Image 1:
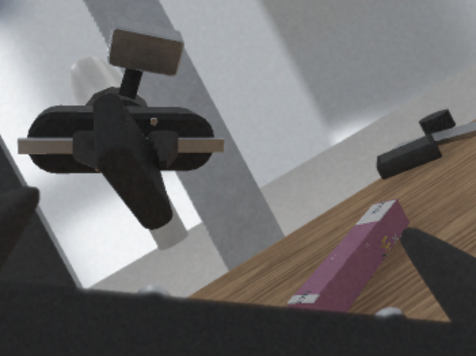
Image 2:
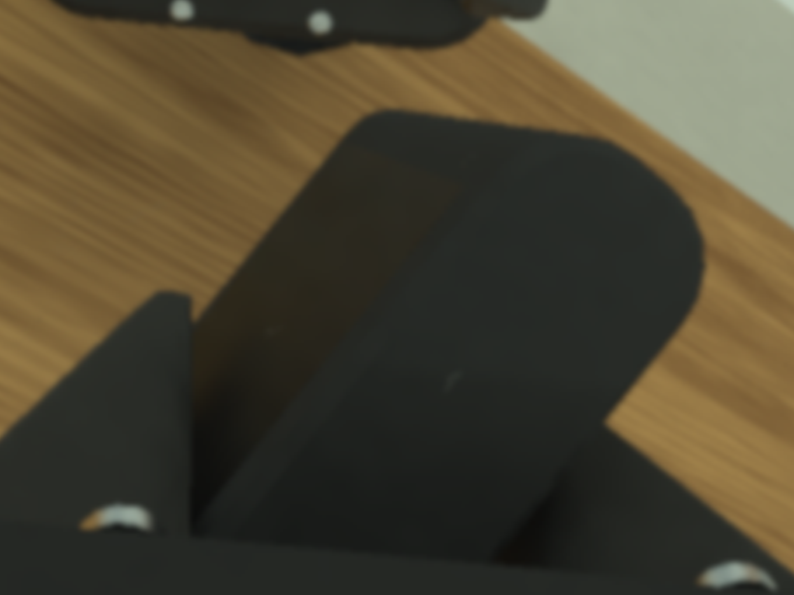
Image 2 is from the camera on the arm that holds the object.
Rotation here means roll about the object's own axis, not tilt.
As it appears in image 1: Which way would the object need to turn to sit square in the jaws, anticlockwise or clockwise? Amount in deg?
Clockwise, 31.8°
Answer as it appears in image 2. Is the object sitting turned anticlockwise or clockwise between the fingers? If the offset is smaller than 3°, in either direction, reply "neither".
Clockwise
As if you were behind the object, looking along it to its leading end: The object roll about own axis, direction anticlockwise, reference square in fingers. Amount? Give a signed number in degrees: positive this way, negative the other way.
-31.8
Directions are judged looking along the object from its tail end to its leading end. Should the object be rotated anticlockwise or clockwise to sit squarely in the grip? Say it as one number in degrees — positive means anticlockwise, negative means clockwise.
31.8
